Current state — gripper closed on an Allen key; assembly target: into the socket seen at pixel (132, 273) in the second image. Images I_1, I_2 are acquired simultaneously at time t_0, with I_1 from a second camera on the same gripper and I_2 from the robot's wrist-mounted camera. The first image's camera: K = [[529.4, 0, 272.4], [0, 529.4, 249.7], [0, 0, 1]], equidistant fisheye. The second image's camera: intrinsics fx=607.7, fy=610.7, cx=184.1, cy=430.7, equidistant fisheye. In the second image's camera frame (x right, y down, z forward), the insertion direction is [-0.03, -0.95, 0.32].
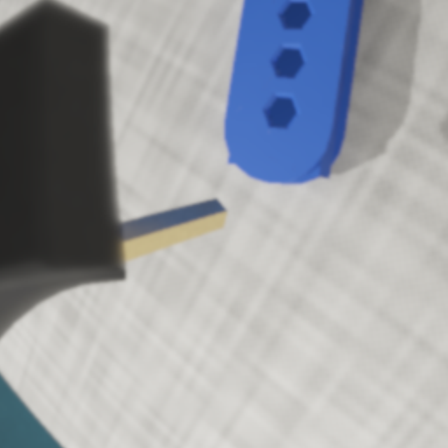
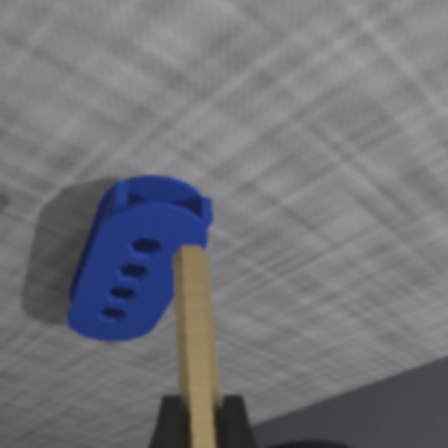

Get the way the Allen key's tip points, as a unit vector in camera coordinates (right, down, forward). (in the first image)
[0.43, -0.21, 0.88]
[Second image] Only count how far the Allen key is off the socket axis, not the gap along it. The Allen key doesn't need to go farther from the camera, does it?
Yes, it does.
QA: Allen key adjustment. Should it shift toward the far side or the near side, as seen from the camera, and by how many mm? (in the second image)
Far side, 38.0 mm
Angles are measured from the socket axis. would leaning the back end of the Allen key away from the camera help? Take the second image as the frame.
yes
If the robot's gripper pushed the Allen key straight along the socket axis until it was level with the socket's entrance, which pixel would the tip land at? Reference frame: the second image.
[187, 189]
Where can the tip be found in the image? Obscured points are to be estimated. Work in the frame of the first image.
[214, 213]
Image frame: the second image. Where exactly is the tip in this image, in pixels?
[190, 254]
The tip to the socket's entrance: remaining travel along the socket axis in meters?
0.0201 m
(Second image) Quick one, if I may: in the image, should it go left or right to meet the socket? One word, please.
left
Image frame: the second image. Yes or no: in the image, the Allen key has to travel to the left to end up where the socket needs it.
Yes
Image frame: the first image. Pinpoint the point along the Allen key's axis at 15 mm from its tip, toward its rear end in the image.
[176, 225]
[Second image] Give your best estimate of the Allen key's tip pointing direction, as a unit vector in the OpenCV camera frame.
[-0.04, -0.89, 0.45]
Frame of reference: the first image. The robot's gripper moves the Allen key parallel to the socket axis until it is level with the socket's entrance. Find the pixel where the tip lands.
[255, 212]
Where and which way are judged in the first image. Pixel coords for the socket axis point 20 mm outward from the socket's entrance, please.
[251, 39]
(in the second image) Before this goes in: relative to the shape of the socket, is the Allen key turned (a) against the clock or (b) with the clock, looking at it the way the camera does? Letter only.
a
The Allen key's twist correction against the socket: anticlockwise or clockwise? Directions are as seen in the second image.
The twist correction is clockwise.
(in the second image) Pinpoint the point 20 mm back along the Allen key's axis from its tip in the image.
[195, 323]
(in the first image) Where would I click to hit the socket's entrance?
[288, 60]
